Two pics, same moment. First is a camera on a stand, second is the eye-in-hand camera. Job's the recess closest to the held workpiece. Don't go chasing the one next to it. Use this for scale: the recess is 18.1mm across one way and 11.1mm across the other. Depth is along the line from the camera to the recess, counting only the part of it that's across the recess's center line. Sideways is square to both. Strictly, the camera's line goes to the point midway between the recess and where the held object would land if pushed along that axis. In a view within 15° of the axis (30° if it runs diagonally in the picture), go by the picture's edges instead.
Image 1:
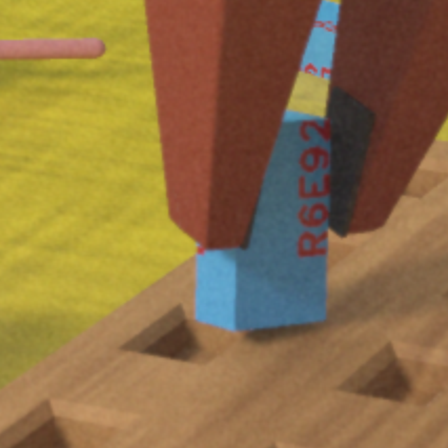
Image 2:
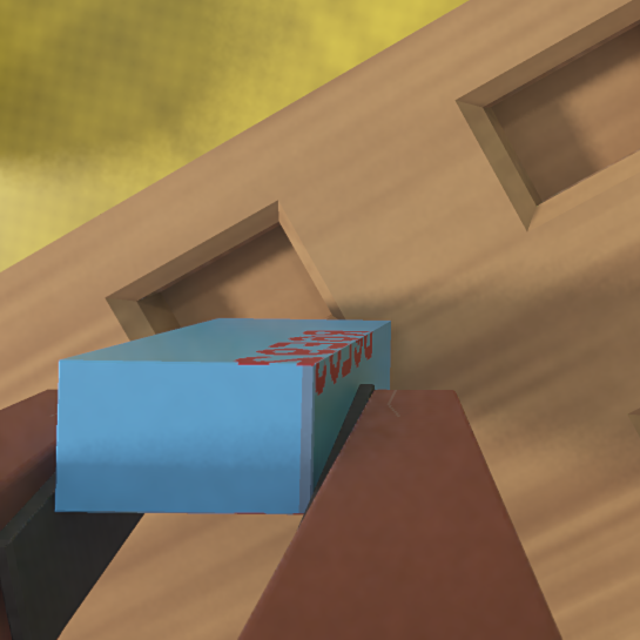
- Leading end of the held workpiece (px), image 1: [261, 320]
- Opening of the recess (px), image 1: [193, 333]
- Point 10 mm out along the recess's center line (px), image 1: [193, 271]
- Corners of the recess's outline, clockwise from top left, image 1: [132, 347], [186, 307], [251, 319], [200, 359]
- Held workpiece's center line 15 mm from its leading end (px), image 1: [263, 223]
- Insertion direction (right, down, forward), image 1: [-0.06, 0.92, 0.38]
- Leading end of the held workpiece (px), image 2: [304, 369]
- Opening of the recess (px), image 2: [225, 312]
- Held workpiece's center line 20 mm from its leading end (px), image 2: [240, 406]
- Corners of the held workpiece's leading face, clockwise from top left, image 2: [220, 317], [391, 320], [389, 421], [217, 419]
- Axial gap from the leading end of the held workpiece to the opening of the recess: 2 mm
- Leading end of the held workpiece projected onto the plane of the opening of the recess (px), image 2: [311, 364]
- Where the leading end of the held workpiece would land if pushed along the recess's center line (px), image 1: [260, 331]

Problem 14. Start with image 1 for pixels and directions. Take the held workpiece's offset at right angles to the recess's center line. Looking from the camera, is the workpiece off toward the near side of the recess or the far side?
Far side

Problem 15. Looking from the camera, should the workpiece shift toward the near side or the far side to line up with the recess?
Near side

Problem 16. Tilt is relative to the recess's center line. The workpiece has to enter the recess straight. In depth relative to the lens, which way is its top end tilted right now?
Away from the lens

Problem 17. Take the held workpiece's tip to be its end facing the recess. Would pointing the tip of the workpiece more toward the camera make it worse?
Yes

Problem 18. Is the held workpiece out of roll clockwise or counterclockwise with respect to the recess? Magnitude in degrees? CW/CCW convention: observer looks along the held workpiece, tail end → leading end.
29° clockwise

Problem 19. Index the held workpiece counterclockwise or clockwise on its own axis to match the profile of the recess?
Counterclockwise
